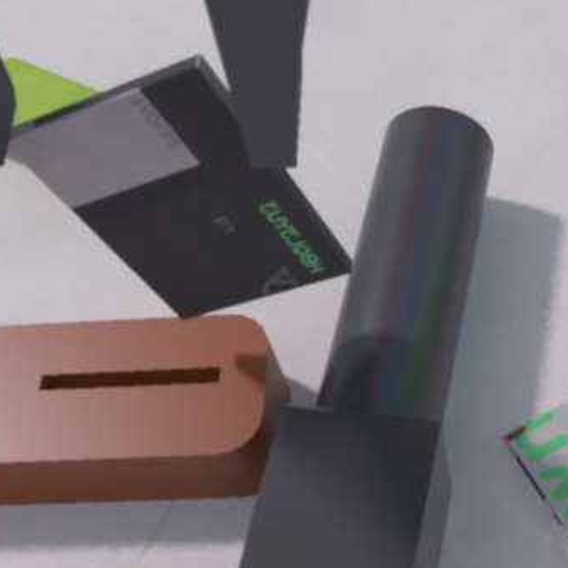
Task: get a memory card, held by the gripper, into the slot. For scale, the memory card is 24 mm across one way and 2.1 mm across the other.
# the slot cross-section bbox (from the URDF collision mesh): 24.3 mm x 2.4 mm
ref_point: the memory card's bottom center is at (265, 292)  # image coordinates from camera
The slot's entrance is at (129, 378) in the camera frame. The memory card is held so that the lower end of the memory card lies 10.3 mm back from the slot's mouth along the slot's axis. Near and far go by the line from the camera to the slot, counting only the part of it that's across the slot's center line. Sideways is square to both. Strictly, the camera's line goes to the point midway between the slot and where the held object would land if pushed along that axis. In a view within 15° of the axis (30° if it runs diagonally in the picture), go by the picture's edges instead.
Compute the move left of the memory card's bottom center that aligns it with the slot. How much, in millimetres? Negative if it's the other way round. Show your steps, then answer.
Bottom at (265, 292), slot at (129, 378)
Gap along the axis ≈ 10.3 mm
Pushed straight in, it lands at (283, 336)
Its miss has a component of 155.7 px right
Scale that way ≈ 7.71 px/mm
Offset = 155.7 / 7.71 = 20.2 mm
Answer: 20.2
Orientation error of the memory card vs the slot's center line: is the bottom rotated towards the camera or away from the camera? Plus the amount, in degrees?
14° towards
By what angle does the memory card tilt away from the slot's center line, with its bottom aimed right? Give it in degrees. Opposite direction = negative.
13
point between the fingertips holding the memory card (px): (134, 134)
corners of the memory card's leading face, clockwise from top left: (186, 308), (353, 261), (352, 274), (183, 321)
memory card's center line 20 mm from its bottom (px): (169, 181)
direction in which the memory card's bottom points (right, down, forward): [0.41, 0.52, 0.75]
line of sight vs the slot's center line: 37°
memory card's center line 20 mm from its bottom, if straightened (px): (222, 183)
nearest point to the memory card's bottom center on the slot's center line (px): (100, 337)
